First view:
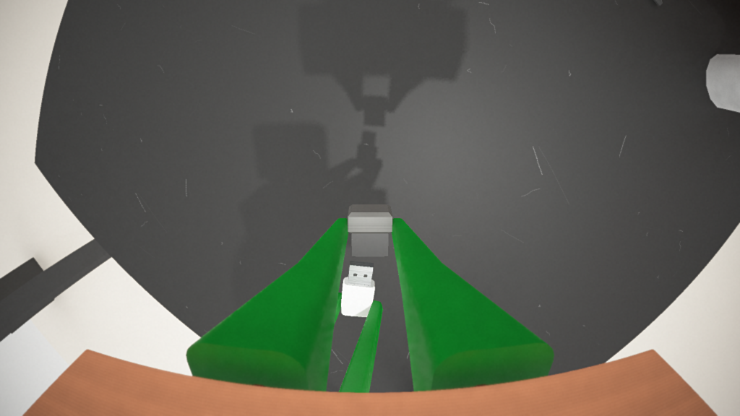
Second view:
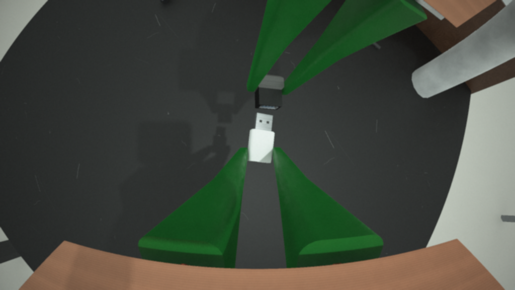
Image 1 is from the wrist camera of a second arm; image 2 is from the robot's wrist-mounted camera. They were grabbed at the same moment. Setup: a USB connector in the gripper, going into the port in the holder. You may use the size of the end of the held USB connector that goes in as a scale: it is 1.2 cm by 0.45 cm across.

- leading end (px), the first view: (361, 263)
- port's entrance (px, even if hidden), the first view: (370, 252)
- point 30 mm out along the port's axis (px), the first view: (370, 299)
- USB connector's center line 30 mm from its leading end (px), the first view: (356, 307)
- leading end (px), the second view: (264, 114)
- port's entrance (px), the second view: (268, 107)
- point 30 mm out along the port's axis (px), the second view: (269, 148)
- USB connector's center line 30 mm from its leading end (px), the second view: (259, 156)
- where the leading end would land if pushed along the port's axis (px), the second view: (263, 106)
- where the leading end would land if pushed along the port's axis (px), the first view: (361, 253)
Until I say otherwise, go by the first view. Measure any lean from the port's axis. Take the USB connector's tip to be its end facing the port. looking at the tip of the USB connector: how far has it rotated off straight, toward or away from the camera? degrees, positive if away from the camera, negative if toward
-3.2°
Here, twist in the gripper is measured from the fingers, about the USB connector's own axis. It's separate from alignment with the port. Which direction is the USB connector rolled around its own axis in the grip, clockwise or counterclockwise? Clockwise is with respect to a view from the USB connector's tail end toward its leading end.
clockwise
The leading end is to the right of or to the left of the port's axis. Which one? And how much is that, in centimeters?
left, 0.4 cm
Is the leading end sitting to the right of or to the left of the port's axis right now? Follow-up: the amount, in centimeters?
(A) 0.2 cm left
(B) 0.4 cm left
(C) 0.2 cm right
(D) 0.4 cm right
B
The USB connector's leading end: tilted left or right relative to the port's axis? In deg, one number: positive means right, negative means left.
6.7
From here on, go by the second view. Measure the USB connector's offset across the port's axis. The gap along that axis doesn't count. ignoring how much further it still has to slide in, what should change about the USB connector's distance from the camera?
make it farther
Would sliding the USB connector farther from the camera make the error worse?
No
